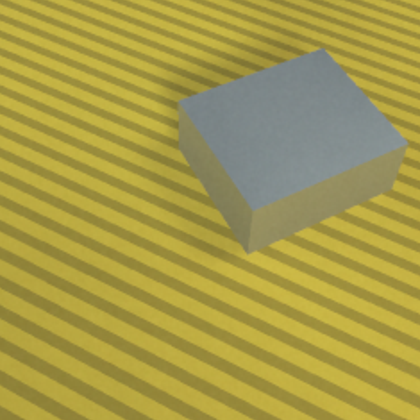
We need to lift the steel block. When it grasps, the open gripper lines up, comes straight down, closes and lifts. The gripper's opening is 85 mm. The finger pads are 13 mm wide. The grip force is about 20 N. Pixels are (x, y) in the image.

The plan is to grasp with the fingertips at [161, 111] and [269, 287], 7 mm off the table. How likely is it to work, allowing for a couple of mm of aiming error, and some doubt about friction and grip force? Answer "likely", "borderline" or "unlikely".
borderline
